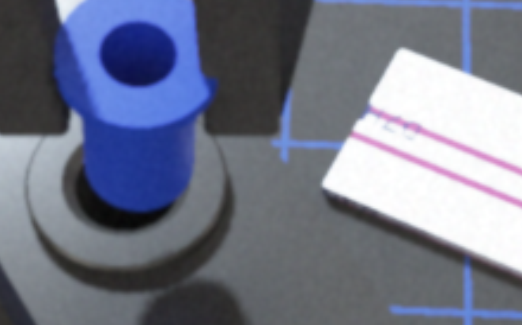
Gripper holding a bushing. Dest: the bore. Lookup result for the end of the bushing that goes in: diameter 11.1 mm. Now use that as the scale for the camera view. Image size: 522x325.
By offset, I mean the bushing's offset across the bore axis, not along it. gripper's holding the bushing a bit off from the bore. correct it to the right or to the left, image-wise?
to the left

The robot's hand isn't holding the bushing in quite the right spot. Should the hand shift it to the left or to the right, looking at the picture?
It should shift it to the left.

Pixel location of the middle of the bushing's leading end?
[139, 162]

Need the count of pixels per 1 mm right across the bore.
9.2

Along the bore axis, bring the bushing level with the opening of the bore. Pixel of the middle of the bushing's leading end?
[147, 209]

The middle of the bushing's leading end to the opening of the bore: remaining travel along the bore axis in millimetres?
9.4 mm

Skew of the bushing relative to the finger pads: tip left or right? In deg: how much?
Left, 5 degrees

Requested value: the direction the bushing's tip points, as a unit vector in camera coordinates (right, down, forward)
[-0.09, 0.36, 0.93]

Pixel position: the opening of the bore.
[126, 179]

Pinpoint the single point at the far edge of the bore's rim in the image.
[118, 136]

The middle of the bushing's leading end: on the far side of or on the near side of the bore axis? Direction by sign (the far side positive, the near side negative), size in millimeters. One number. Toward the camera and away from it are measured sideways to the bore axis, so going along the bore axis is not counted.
-4.2

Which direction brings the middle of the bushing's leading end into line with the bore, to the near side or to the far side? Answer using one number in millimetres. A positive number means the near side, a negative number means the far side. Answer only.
-4.2

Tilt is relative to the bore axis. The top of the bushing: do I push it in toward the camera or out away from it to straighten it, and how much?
Out away from the camera, 5 degrees

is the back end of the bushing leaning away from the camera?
no

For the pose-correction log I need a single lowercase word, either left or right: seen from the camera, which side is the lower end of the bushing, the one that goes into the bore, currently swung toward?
left

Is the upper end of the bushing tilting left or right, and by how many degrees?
Right, 4 degrees
